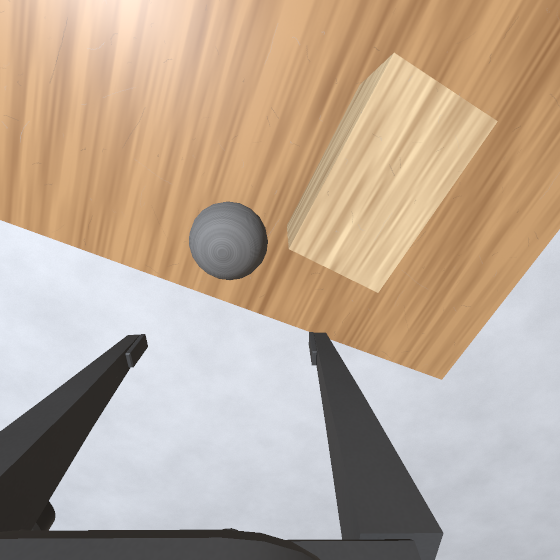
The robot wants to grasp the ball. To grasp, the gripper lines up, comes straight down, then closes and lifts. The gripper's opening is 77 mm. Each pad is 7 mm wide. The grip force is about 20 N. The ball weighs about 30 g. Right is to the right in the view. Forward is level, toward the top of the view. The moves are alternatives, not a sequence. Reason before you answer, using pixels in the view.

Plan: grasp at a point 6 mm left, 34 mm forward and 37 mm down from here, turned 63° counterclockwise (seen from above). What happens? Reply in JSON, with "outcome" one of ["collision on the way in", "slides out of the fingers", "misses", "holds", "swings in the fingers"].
Open fingertips: (200, 304) and (253, 181)
Their height above the table: 38 mm
Way in: clear.
The fingers overlap it by 8 mm from their tips.
They meet a corner or a slope.
That's too steep for friction to hold.
Answer: {"outcome": "slides out of the fingers"}

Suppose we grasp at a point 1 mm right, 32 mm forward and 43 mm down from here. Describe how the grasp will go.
Open fingertips: (171, 249) and (306, 247)
Their height above the table: 32 mm
Way in: a finger hits the block at (313, 253).
Answer: A finger hits the block on the way in.

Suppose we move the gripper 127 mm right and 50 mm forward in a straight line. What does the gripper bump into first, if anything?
Path of the gripper's tip: (227, 339) to (529, 236)
Height above the table: 75 mm to 75 mm
Nothing is in the way.
Answer: Nothing

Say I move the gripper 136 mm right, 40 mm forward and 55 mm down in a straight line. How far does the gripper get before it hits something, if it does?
Path of the gripper's tip: (227, 339) to (466, 229)
Height above the table: 75 mm to 20 mm
After 98 mm, a finger hits the block at (324, 265).
Answer: About 98 mm

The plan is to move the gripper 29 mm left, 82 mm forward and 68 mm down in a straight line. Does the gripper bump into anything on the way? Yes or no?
Path of the gripper's tip: (227, 339) to (188, 154)
Height above the table: 75 mm to 7 mm
After 42 mm, a finger hits the block at (302, 255).
Answer: Yes
